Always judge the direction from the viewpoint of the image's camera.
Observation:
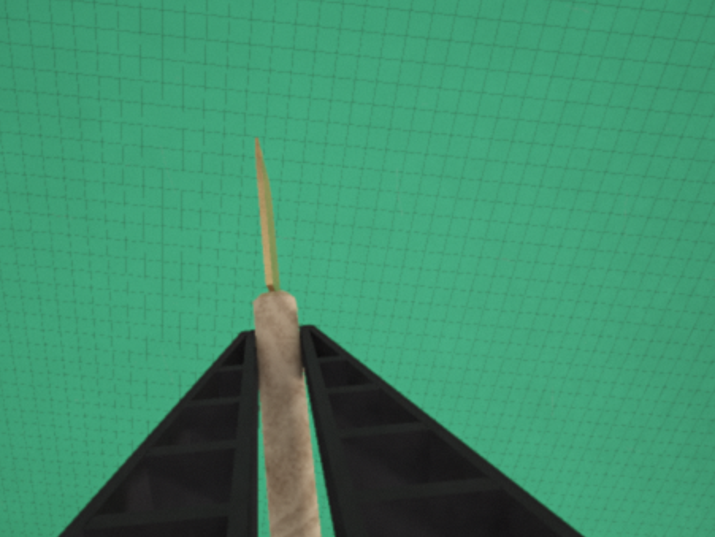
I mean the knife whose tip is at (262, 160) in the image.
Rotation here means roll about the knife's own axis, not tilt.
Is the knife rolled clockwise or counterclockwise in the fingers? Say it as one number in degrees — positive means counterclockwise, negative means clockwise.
5
